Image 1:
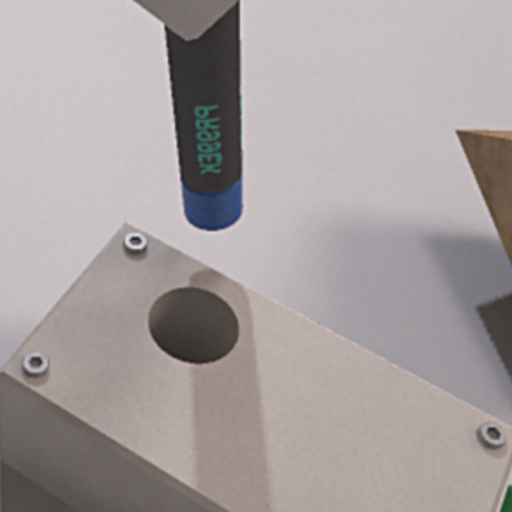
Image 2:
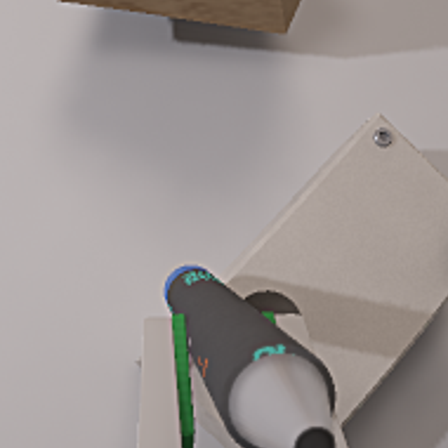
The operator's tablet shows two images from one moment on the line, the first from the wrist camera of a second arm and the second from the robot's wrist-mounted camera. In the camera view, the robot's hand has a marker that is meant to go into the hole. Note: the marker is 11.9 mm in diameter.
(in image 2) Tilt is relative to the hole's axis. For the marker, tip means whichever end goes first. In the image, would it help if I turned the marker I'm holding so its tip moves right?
No
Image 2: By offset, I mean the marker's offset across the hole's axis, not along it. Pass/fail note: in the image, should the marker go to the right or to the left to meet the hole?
To the right
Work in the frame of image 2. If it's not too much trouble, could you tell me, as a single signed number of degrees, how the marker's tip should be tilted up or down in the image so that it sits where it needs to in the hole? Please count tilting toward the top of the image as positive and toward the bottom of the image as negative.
-13°
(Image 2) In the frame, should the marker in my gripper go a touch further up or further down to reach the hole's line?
down
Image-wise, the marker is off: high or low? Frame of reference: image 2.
High
